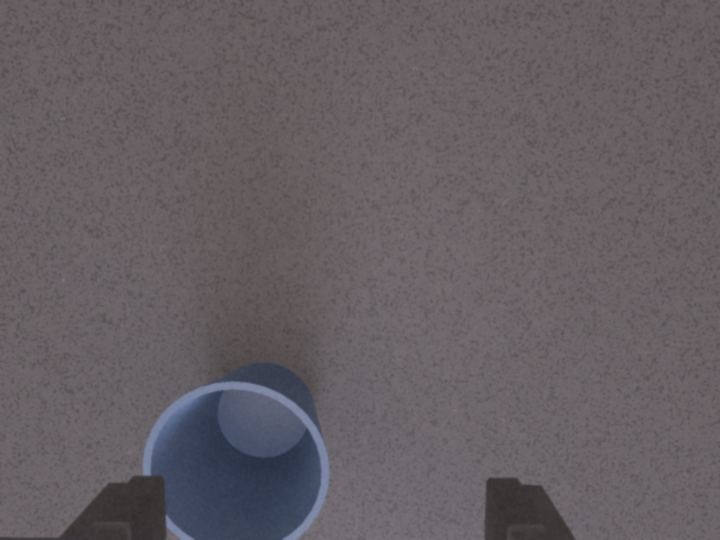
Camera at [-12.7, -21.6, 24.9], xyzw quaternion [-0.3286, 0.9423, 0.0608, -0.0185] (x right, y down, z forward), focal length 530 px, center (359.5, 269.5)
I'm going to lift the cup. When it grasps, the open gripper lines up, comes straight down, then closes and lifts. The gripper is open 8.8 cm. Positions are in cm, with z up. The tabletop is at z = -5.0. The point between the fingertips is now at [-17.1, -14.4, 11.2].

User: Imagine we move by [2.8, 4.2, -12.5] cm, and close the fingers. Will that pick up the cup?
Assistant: Yes.

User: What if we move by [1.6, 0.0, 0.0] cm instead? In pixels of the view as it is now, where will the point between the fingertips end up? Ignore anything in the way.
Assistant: [280, 474]

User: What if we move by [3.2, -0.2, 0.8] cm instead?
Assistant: [228, 446]

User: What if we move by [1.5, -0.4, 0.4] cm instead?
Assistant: [290, 470]

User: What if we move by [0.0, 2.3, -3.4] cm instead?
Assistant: [291, 499]

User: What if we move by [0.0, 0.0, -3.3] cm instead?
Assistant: [332, 451]

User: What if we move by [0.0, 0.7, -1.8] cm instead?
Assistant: [316, 489]

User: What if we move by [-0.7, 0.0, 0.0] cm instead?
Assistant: [344, 521]
